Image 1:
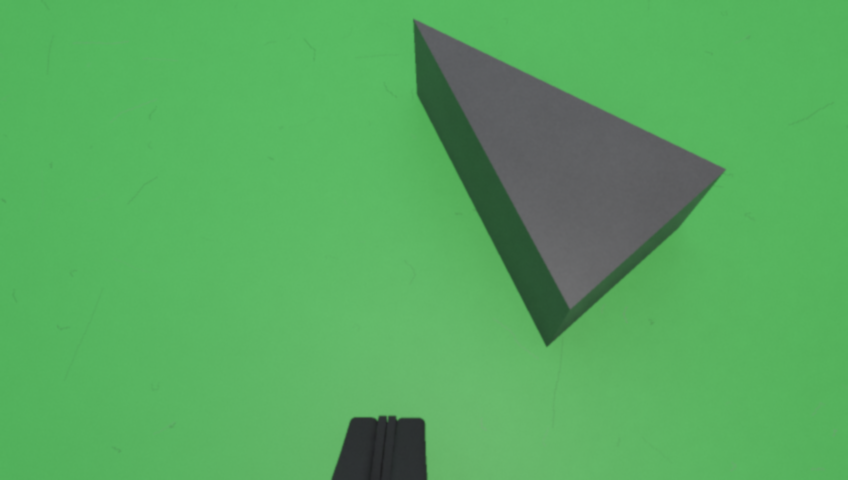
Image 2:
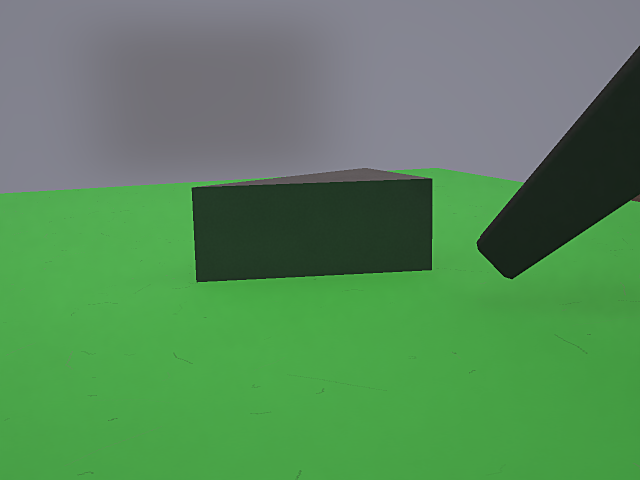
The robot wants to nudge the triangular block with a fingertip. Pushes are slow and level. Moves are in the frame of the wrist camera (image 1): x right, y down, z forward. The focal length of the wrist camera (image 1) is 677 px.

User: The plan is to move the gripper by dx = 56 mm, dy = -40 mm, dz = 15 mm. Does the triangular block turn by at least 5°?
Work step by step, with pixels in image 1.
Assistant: The push goes from [388, 441] to [643, 244].
In image 1, it goes mostly right.
The center of mass is at [552, 189]. Projected to the push's height, it's at [550, 195].
The push's line passes below the center of mass.
Pushing right, below the center of mass, turns it counterclockwise.
Answer: Yes

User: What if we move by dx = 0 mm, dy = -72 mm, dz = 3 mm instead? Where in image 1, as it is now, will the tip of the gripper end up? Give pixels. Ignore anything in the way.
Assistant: [389, 87]

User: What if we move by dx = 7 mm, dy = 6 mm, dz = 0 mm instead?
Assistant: [423, 469]
